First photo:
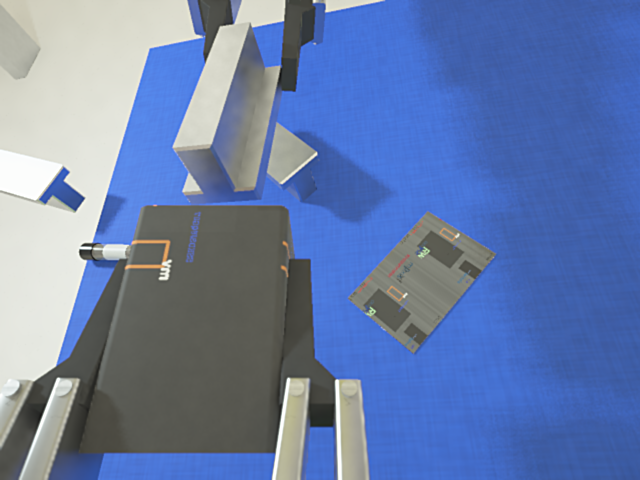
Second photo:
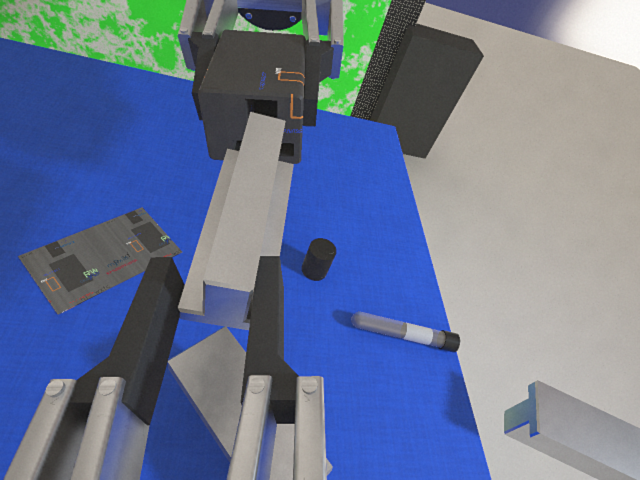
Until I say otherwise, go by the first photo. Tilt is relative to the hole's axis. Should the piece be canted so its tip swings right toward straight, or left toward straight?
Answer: Right
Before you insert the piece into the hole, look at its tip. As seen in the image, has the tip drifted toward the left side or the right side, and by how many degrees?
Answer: The left side, 5 degrees
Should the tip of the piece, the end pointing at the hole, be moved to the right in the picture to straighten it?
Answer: Yes
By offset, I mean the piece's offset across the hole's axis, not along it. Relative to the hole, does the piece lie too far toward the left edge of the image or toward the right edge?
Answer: It lies too far toward the left edge.
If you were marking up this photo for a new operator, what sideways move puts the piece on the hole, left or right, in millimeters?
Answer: Right, 5 mm
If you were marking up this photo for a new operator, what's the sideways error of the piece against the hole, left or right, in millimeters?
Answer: Left, 5 mm
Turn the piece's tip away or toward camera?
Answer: away
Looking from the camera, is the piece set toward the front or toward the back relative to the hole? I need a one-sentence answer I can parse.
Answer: It is set toward the front.
